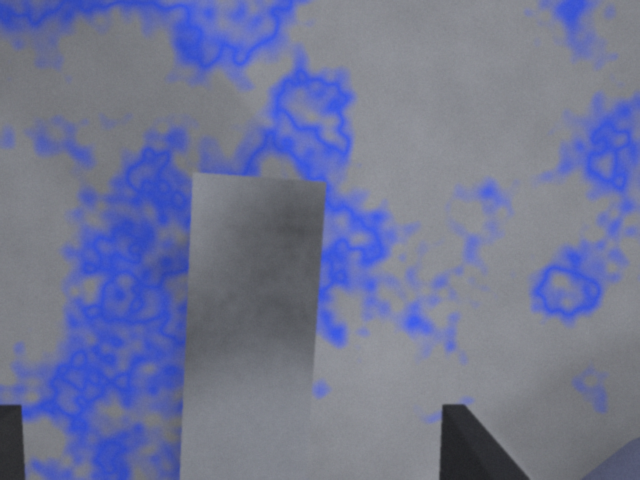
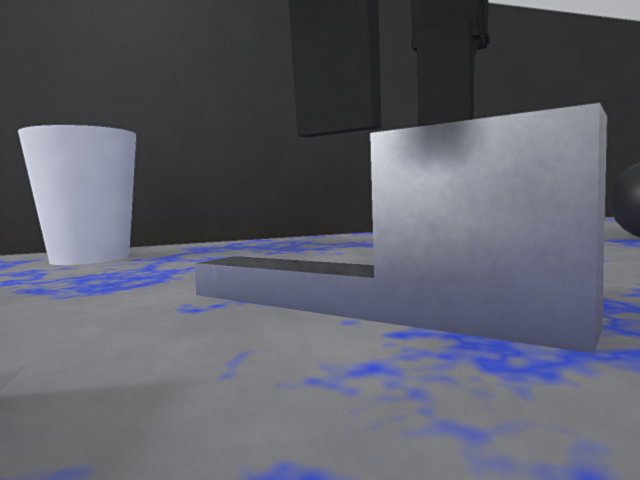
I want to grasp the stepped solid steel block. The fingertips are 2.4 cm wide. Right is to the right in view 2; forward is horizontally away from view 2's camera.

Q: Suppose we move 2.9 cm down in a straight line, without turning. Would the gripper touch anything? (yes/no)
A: no
